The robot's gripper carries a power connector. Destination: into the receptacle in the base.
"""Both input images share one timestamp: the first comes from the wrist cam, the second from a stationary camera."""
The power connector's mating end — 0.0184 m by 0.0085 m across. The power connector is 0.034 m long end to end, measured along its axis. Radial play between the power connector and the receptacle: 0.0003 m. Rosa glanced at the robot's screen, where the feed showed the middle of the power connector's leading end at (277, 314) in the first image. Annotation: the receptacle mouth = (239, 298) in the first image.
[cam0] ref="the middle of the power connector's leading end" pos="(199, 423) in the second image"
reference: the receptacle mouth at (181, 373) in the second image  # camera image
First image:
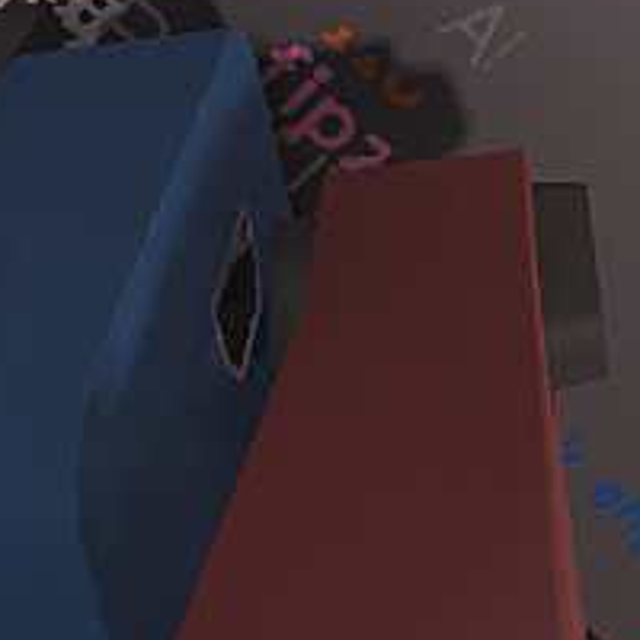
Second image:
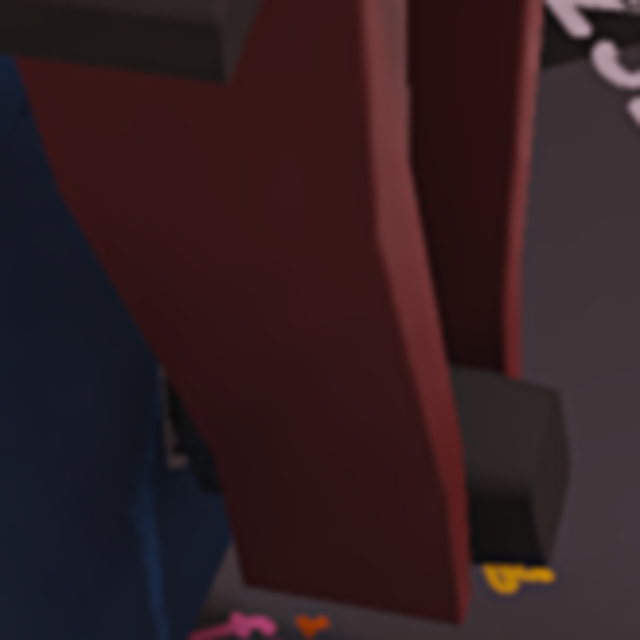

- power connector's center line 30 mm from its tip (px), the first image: (559, 283)
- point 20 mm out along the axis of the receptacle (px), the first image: (430, 276)
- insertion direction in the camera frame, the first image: [-0.99, 0.12, 0.09]
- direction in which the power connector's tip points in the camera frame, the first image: [-0.99, 0.12, 0.10]
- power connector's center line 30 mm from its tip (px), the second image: (509, 474)
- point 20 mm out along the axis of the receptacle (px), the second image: (384, 407)
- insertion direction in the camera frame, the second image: [-0.94, -0.17, 0.29]
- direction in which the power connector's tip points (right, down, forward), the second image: [-0.94, -0.17, 0.29]
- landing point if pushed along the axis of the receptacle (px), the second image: (170, 418)
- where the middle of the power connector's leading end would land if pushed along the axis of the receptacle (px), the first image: (251, 317)

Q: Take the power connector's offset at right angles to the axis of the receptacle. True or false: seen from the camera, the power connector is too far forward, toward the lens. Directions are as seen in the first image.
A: False

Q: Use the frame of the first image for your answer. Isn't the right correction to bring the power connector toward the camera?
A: Yes

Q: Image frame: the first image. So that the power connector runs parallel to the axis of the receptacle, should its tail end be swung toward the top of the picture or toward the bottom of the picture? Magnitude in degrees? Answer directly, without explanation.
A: 0°

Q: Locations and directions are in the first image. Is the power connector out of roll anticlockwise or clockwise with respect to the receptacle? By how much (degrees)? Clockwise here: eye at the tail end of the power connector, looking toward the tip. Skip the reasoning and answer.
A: anticlockwise, 24°

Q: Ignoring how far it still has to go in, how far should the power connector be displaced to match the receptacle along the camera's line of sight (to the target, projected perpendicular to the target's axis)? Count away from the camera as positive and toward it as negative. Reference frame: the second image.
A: +1.4 mm
